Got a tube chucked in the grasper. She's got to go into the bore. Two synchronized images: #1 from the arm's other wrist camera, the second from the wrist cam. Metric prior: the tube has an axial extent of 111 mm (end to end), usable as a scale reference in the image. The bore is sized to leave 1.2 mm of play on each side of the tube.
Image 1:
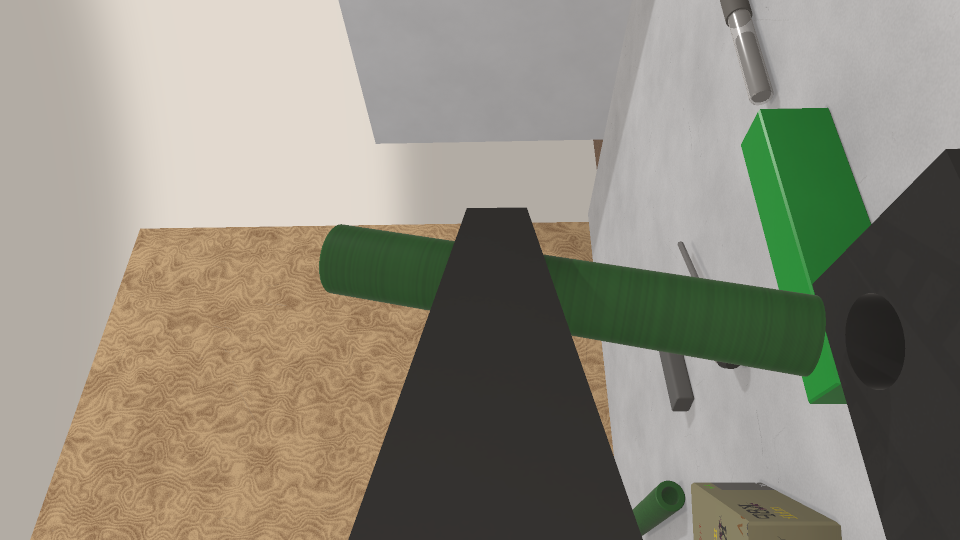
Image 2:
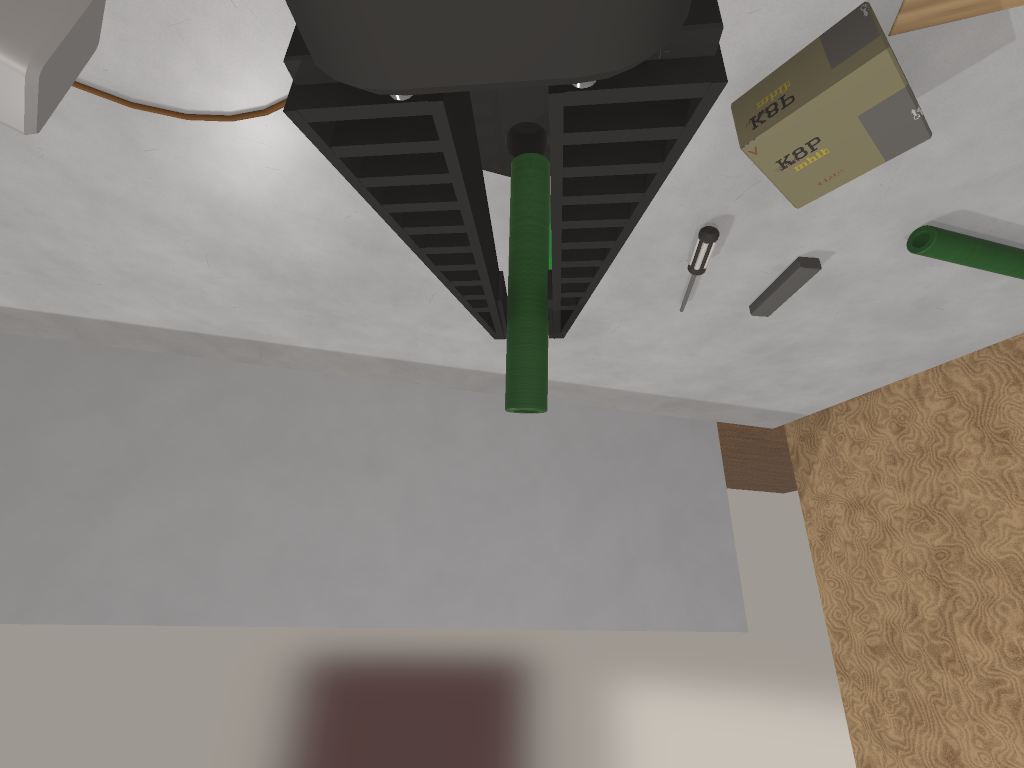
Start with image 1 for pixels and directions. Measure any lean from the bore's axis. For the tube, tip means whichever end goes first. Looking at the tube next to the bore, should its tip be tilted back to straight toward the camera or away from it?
Its tip should be tilted back away from the camera.

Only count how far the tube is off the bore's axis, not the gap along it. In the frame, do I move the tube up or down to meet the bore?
down

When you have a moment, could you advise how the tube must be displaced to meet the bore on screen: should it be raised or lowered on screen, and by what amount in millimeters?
Lowered, 1.2 mm

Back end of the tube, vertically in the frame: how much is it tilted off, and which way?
11°, up

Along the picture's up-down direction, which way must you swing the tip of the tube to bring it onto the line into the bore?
Upward

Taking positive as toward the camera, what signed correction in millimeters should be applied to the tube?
+3.5 mm

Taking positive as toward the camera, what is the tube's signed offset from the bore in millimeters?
-3.5 mm
